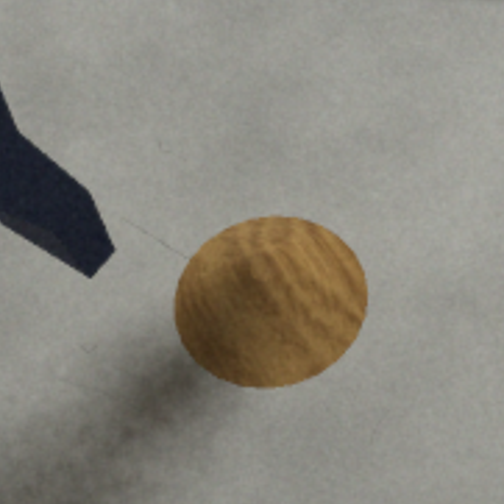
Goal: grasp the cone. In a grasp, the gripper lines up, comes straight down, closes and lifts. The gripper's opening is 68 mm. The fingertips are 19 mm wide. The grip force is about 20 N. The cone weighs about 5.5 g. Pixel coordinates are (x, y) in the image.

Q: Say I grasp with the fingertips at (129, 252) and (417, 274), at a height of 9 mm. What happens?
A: It slips out of the fingers as they lift.
